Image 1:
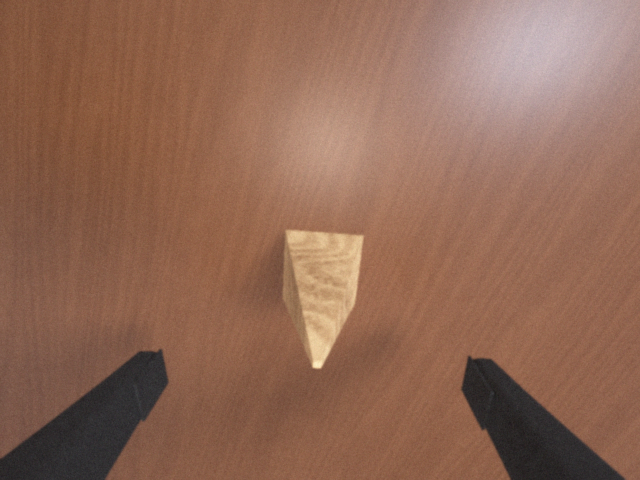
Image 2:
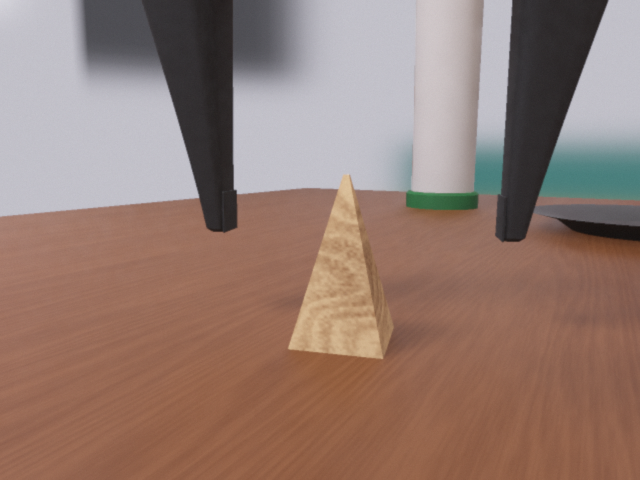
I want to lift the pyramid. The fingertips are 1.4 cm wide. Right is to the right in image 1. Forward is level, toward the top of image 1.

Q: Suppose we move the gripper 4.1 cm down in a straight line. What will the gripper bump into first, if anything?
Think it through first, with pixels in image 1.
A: Path of the gripper's tip: [313, 369] to [317, 303]
Height above the table: 3.2 cm to -0.9 cm
After 3.2 cm, a finger hits the table at [437, 302].
Answer: The table
